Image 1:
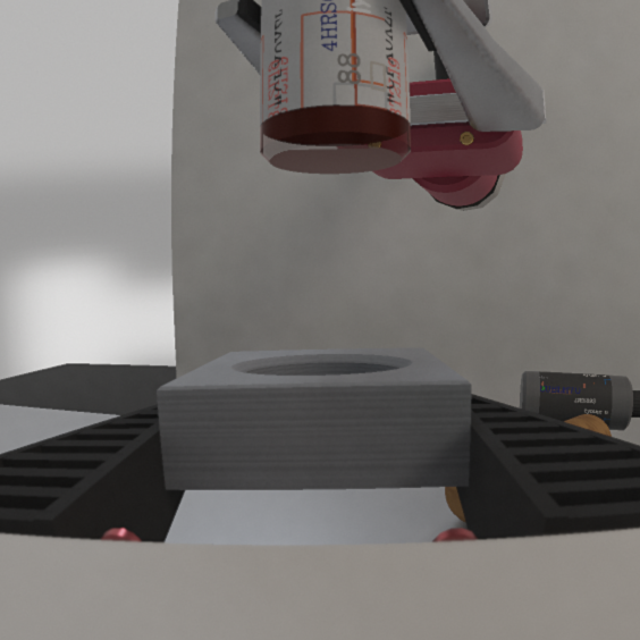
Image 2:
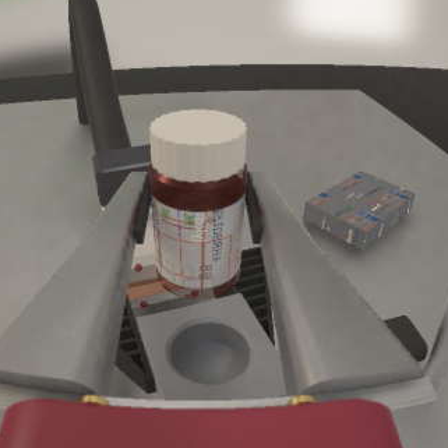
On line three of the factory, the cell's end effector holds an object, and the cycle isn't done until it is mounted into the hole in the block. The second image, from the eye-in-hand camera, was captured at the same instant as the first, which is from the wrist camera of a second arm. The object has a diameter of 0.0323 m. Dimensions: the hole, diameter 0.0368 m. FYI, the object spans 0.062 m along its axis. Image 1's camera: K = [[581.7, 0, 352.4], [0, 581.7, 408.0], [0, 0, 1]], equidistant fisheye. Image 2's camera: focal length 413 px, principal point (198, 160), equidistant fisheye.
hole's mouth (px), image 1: (321, 363)
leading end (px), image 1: (335, 160)
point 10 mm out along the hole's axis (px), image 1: (320, 318)
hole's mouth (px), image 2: (210, 349)
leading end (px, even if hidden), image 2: (198, 274)
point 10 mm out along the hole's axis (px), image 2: (210, 335)
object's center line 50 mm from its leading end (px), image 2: (198, 159)
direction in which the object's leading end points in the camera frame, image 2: [0.00, 0.90, 0.44]
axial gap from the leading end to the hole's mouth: 4.46 cm
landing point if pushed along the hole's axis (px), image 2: (198, 343)
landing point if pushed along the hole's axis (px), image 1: (339, 365)

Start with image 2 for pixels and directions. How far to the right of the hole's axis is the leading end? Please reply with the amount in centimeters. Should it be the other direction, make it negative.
-0.55

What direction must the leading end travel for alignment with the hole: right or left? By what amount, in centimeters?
right, 0.55 cm

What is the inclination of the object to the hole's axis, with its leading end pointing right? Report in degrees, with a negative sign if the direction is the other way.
0

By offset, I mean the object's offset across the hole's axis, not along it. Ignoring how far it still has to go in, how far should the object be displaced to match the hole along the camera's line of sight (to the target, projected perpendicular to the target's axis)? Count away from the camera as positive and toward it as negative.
-3.1 mm

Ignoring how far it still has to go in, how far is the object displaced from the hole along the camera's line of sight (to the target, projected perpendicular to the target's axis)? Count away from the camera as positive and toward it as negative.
+3.1 mm

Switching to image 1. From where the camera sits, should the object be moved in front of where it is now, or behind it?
behind

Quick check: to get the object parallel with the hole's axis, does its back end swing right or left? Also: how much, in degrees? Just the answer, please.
0 deg
